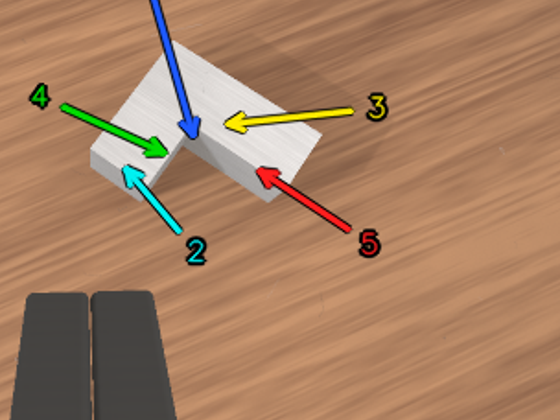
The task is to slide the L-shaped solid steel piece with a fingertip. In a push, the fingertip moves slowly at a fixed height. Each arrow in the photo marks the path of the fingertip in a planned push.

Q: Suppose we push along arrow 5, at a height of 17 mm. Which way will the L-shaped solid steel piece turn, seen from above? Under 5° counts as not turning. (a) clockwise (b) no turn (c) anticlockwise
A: b
